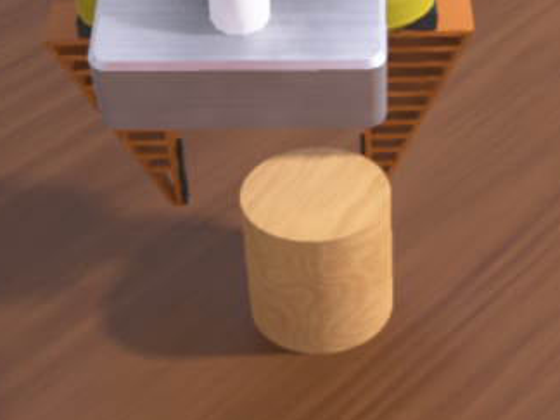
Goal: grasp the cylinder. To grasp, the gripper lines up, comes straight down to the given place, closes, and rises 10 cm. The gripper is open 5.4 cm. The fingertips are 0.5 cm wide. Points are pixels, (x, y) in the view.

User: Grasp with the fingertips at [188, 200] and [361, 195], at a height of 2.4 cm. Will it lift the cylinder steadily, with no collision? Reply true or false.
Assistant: false
